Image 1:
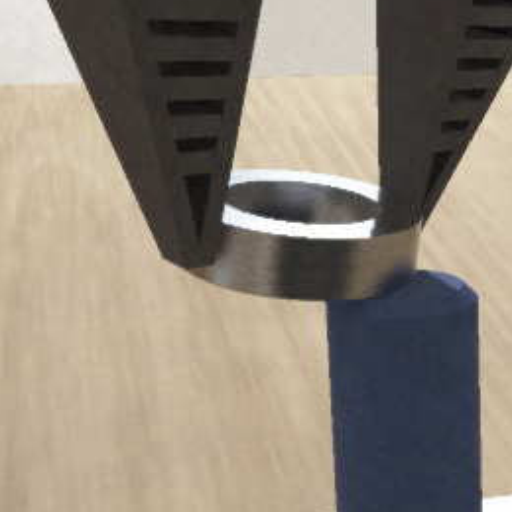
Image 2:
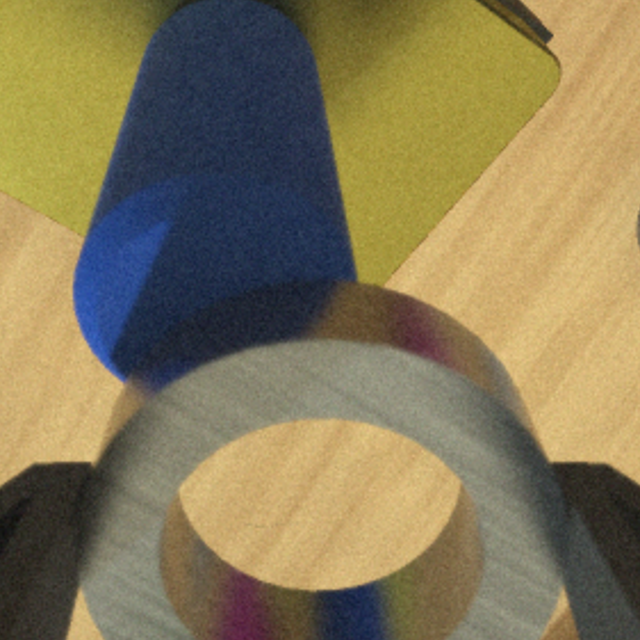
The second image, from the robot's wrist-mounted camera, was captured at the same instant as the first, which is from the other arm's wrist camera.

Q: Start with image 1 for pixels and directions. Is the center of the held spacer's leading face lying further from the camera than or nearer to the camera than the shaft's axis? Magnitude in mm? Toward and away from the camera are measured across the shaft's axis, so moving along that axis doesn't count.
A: 4.9 mm further

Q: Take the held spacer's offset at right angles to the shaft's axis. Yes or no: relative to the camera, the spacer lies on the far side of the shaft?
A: Yes

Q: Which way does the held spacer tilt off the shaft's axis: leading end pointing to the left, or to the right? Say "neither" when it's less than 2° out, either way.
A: left

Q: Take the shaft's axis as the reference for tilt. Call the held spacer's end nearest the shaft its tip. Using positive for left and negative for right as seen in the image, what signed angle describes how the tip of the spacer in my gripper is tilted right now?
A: 7.5°

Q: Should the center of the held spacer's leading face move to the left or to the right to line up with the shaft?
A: right

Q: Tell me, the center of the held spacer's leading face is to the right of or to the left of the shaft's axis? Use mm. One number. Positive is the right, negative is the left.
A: -14.2

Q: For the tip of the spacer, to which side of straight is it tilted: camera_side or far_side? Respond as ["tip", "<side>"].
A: ["tip", "far_side"]

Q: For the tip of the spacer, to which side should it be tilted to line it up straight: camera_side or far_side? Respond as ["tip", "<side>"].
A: ["tip", "camera_side"]
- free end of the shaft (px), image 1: (402, 284)
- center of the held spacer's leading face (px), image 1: (297, 261)
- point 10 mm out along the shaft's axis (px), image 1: (399, 215)
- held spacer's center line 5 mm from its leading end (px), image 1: (300, 228)
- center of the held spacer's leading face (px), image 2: (319, 474)
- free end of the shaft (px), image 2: (216, 316)
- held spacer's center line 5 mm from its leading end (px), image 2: (320, 519)
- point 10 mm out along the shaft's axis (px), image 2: (210, 412)
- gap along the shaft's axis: 2.6 mm
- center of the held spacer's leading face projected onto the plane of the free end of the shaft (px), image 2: (316, 449)
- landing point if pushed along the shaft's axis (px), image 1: (298, 279)

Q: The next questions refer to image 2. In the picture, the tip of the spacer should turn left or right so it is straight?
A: left

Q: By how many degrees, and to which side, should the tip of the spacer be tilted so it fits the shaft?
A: 2.7° to the left
